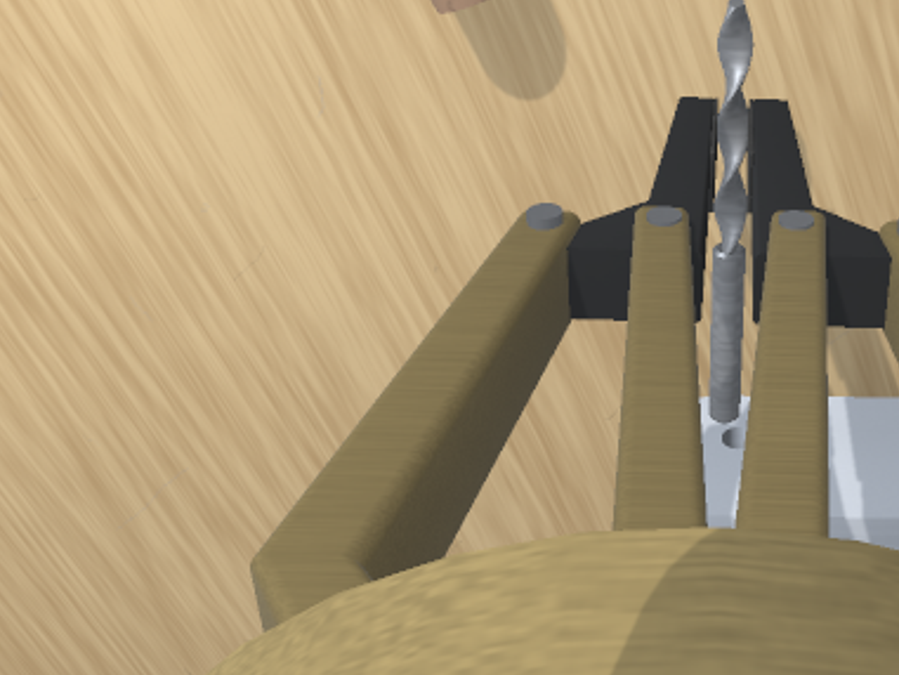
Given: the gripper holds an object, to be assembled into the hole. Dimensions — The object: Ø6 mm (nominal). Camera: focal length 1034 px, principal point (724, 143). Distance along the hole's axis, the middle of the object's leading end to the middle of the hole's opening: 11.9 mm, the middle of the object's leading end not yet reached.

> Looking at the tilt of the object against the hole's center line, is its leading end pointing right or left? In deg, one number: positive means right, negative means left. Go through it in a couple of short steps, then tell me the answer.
Leading end at (724, 415)
50 mm back along its center line: (731, 181)
If it were straight, that would be at (723, 182)
The difference has a component of 7.3 px right
At about 5.76 px/mm, that's 7.3 / 5.76 = 1.3 mm
Its back end leans asin(1.3 / 50) = 1° that way, so its leading end points left
So: -1
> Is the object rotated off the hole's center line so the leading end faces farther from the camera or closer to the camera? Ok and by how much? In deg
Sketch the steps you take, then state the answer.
Leading end at (724, 415)
50 mm back along its center line: (731, 181)
If it were straight, that would be at (723, 182)
The difference has a component of 0.9 px farther from the camera
At about 2.53 px/mm, that's 0.9 / 2.53 = 0.4 mm
Its back end leans asin(0.4 / 50) = 0° that way
So: 0°
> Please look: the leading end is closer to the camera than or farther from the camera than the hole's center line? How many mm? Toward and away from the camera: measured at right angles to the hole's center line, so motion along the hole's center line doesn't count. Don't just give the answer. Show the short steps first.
Leading end at (724, 415), hole at (737, 437)
Gap along the axis ≈ 11.9 mm
Pushed straight in, it lands at (724, 463)
Its miss has a component of 26.0 px closer to the camera
Scale that way ≈ 3.37 px/mm
Offset = 26.0 / 3.37 = 7.7 mm
So: 7.7 mm closer
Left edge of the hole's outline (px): (721, 437)
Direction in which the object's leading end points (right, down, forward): [-0.02, 0.92, 0.40]
